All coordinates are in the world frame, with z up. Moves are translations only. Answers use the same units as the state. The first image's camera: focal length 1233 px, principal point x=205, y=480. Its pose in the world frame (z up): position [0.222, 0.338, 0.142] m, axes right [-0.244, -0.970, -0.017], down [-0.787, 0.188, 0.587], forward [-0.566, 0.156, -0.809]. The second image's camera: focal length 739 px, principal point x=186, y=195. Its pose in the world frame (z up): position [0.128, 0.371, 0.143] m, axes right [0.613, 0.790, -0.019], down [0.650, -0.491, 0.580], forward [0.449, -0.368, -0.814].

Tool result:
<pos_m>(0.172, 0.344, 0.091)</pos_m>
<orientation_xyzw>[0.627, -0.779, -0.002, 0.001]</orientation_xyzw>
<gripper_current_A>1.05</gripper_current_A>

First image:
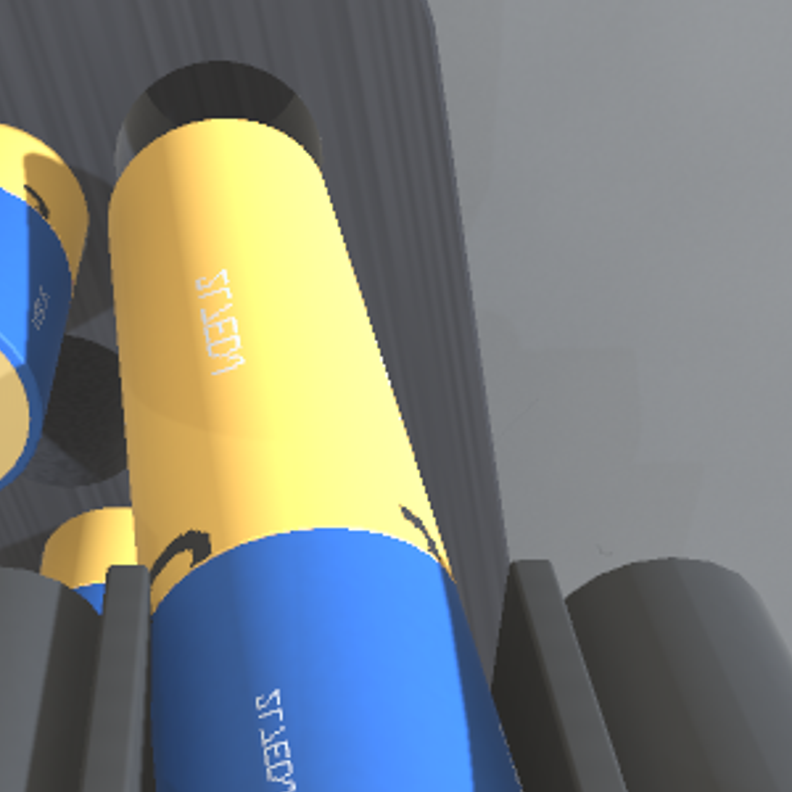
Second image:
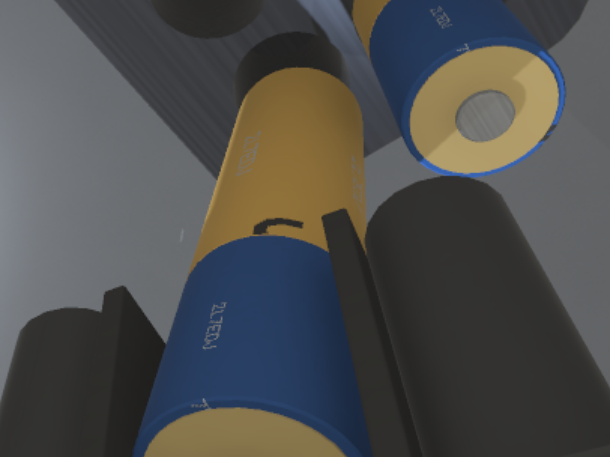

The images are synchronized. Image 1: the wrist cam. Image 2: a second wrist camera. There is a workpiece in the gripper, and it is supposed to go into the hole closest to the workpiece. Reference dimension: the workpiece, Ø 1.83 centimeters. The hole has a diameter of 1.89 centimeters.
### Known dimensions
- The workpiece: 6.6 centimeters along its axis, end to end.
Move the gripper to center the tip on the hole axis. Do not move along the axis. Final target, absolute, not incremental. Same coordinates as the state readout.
(0.172, 0.344, 0.091)
